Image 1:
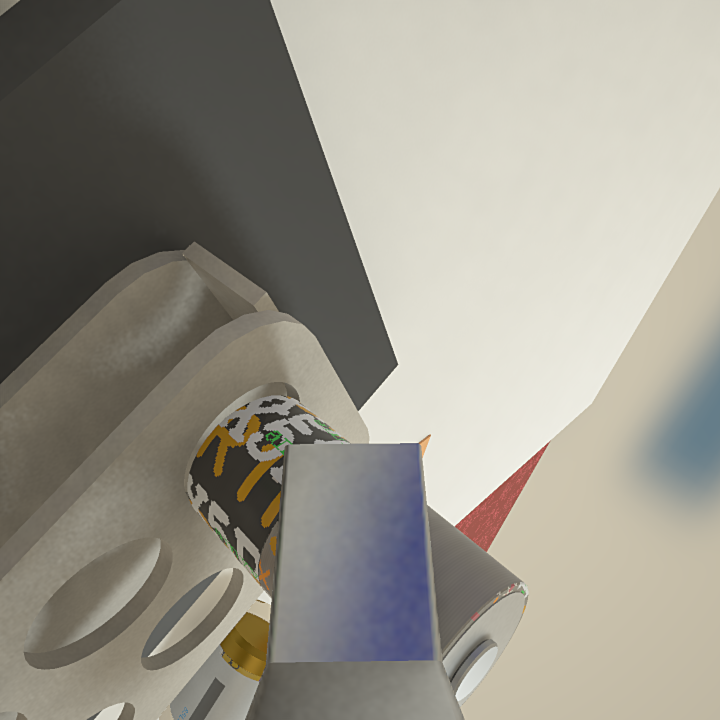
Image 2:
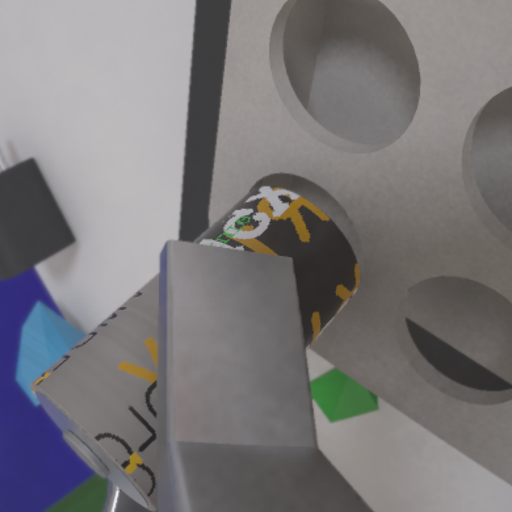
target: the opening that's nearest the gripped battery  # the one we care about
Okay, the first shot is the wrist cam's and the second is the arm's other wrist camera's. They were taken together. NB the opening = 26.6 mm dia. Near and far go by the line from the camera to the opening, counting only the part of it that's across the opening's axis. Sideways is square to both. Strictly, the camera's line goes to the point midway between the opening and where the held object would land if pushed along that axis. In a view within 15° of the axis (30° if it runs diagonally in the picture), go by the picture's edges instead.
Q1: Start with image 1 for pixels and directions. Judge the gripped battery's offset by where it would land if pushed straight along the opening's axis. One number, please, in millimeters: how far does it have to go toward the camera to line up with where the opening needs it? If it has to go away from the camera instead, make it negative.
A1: +0.8 mm
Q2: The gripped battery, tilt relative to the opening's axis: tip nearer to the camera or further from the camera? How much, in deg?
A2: further, 10.2°
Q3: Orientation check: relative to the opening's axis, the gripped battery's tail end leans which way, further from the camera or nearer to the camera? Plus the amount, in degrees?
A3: nearer, 10.2°
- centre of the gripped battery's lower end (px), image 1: (252, 458)
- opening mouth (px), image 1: (246, 444)
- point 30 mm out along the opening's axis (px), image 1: (371, 554)
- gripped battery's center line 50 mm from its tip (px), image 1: (469, 666)
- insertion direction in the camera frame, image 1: [-0.74, -0.52, 0.44]
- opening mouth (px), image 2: (300, 240)
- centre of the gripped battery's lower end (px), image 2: (298, 246)
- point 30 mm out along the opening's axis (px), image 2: (183, 332)
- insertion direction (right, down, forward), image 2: [0.69, -0.39, 0.61]
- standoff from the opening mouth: 2.2 mm
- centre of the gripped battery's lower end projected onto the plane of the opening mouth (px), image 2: (306, 240)
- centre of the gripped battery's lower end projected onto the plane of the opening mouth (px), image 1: (244, 450)
